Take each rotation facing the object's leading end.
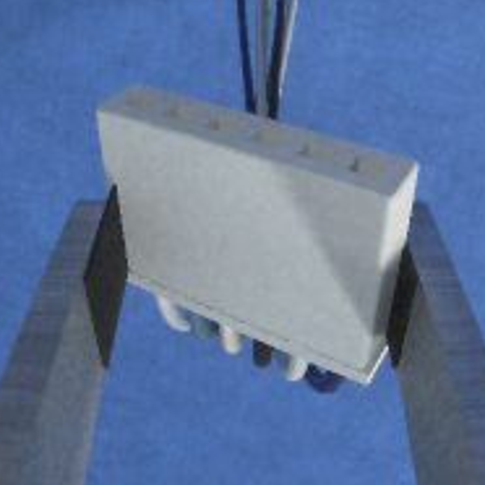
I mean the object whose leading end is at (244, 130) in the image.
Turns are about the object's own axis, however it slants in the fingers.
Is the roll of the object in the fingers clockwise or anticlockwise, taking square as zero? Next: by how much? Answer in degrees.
Clockwise, 30.8°
